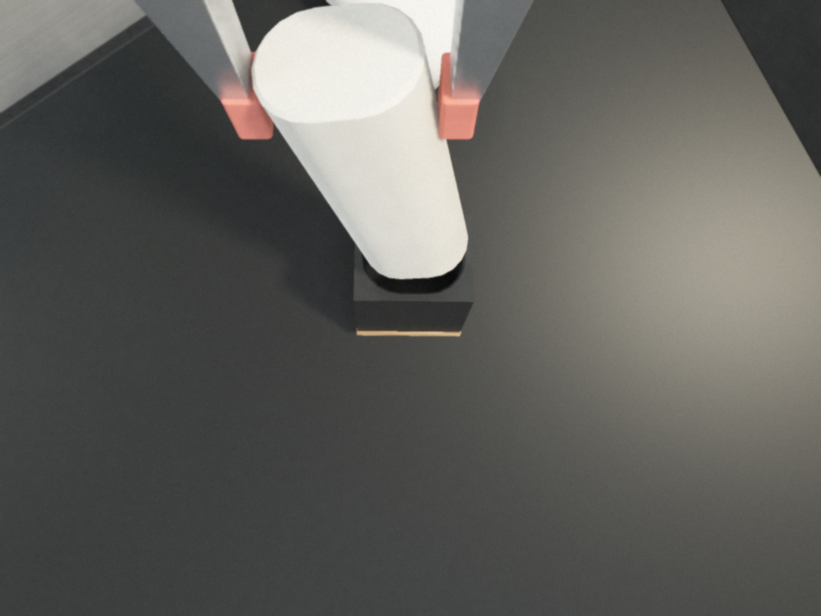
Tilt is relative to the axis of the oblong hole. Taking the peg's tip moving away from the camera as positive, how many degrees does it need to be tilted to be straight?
-2°

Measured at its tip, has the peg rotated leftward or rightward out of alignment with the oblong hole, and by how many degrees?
Rightward, 11°

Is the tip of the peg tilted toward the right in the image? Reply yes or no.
yes
